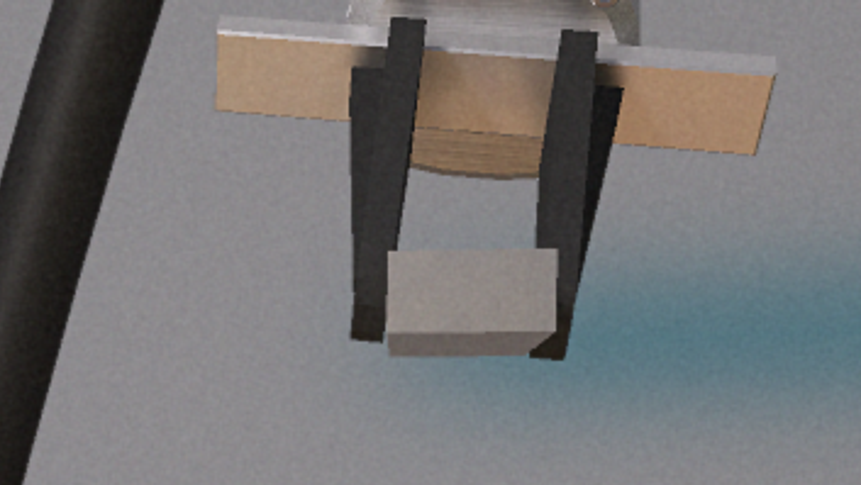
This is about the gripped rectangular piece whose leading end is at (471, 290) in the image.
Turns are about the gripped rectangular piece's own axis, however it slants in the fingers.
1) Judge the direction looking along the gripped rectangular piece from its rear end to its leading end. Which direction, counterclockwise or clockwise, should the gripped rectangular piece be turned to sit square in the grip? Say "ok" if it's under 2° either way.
Counterclockwise
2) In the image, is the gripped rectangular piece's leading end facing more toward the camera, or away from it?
Toward
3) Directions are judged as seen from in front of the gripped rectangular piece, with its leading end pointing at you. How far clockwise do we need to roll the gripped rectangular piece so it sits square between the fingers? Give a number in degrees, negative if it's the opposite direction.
6
